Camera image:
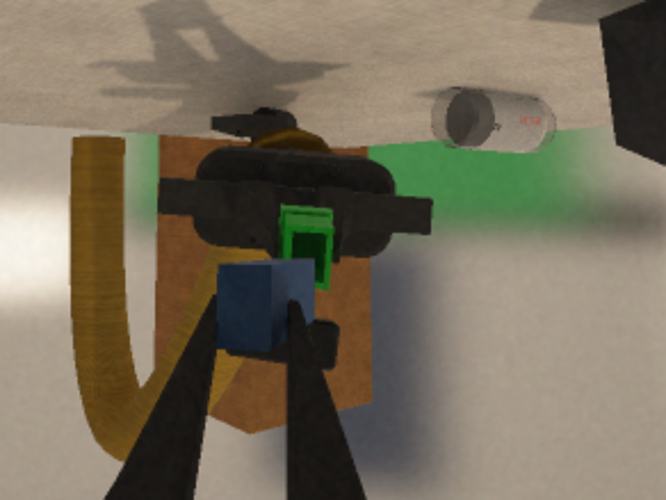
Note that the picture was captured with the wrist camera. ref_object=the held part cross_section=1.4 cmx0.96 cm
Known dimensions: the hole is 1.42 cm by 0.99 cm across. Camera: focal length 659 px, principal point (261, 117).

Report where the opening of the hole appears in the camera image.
(308, 257)
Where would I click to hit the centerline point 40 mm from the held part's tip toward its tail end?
(256, 302)
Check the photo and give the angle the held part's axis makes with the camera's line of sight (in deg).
11°
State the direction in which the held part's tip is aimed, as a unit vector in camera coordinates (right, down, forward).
[0.22, 0.19, 0.96]
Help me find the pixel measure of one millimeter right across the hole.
3.5
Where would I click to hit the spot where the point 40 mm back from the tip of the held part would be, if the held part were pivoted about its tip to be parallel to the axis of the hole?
(303, 349)
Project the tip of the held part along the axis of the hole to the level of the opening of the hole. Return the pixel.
(291, 259)
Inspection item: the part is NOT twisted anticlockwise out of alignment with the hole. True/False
False
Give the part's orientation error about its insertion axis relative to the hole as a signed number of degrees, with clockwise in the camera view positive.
-5°
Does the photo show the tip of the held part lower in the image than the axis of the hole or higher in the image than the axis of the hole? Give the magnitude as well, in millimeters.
lower, 1 mm
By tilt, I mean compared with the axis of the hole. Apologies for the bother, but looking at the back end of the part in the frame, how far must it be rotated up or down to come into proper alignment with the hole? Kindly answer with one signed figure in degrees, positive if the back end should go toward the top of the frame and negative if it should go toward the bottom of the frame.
-12°
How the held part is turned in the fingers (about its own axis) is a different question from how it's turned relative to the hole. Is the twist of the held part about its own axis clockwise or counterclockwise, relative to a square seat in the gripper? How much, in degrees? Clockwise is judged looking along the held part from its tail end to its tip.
counterclockwise, 4°
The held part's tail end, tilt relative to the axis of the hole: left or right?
left
